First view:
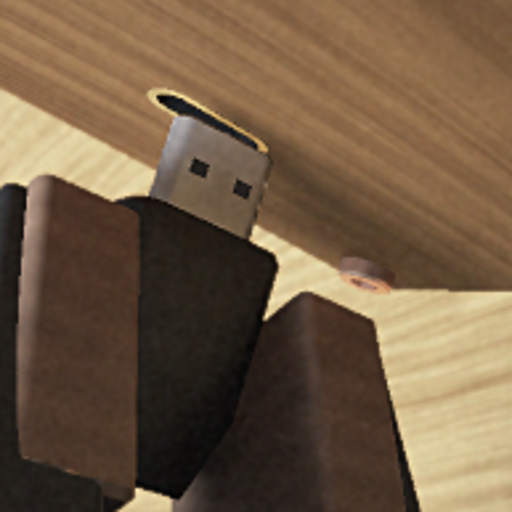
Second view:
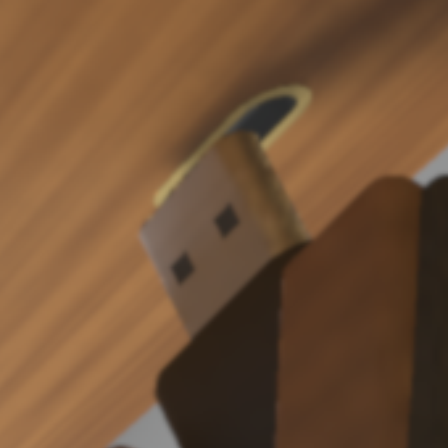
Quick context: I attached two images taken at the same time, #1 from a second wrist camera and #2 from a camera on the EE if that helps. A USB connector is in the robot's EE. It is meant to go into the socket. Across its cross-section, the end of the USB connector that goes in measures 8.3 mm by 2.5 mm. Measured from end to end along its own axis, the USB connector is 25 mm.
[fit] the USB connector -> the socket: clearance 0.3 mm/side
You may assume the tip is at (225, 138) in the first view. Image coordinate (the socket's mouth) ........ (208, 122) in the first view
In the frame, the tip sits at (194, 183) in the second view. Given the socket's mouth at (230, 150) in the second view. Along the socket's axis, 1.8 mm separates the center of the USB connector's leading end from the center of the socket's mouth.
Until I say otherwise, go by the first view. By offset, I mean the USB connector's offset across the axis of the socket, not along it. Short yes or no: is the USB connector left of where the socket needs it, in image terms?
No
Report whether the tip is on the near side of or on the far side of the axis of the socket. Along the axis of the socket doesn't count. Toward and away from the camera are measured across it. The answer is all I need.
Near side
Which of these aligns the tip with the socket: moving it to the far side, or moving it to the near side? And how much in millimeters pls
3.1 mm to the far side
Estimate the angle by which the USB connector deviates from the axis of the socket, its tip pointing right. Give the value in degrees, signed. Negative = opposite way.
-3
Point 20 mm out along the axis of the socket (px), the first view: (110, 373)
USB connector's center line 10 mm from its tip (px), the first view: (183, 269)
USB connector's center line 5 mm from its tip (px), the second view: (241, 275)
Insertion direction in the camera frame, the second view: [-0.44, -0.86, 0.25]
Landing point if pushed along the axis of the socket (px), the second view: (178, 150)
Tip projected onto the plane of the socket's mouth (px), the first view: (233, 116)
